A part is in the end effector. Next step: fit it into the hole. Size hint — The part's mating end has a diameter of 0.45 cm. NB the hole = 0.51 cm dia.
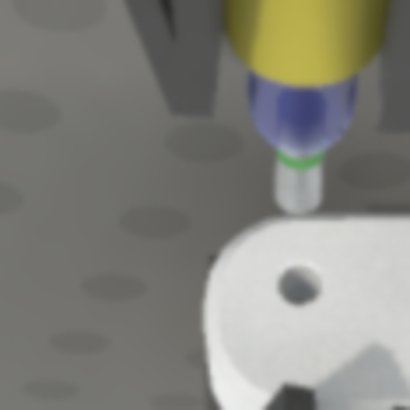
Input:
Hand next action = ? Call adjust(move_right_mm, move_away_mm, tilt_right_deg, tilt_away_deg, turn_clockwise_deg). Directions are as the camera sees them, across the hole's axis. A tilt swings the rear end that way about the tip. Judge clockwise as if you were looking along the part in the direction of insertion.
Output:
adjust(0.4, 3.2, -1, -4, 0)
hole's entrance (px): (300, 283)
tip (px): (298, 194)
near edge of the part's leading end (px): (297, 214)
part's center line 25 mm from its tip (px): (304, 36)
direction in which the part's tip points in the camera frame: [-0.02, 0.63, 0.78]
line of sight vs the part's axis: 31°
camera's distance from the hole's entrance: 15.9 cm
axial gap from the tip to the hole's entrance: 28.1 mm
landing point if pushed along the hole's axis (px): (295, 309)
